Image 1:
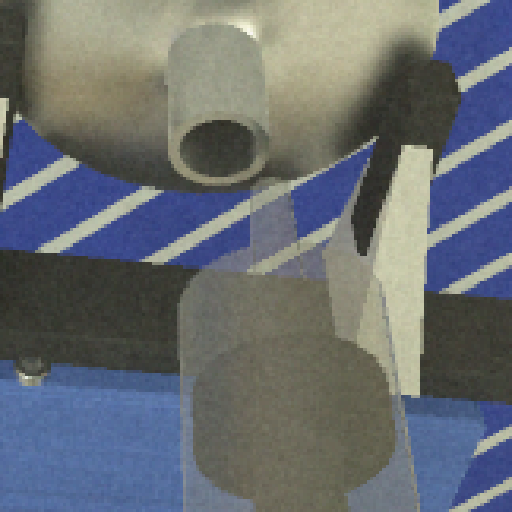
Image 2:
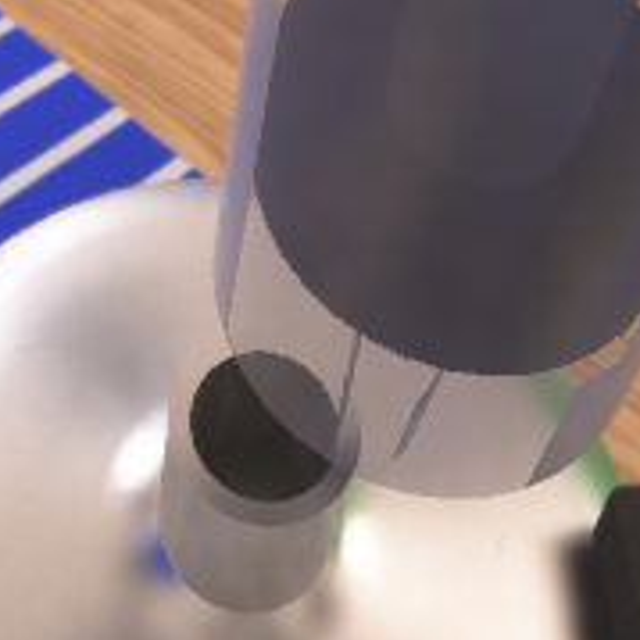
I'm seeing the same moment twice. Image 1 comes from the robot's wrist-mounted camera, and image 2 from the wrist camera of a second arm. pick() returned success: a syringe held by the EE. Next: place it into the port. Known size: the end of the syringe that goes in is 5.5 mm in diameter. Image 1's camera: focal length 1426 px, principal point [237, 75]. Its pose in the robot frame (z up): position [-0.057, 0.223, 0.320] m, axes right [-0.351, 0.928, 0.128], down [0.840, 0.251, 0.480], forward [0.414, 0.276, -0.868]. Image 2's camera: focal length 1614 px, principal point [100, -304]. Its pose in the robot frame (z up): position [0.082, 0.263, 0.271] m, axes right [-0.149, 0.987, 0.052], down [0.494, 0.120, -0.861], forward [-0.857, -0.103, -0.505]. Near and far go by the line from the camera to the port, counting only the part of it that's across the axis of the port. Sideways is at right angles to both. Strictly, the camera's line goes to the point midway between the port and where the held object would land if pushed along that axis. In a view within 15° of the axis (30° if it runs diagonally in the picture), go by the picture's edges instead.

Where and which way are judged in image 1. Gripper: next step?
Move the syringe 5.4 mm left and 3.1 mm towards the camera. Then guide it straight in.
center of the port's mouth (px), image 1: [219, 149]
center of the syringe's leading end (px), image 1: [270, 191]
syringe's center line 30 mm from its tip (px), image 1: [291, 413]
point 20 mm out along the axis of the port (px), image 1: [225, 284]
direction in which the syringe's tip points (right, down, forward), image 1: [-0.05, -0.66, 0.75]
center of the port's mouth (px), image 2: [264, 424]
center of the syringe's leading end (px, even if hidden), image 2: [375, 421]
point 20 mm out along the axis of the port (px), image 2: [296, 266]
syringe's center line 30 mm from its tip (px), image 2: [467, 146]
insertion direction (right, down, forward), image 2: [-0.02, 0.72, 0.69]
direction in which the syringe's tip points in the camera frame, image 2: [-0.02, 0.73, 0.68]
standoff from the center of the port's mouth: 4.2 mm
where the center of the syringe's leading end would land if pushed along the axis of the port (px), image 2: [366, 450]
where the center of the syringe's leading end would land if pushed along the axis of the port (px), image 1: [267, 165]

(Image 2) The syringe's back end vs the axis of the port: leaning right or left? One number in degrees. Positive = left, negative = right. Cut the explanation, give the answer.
-0.3
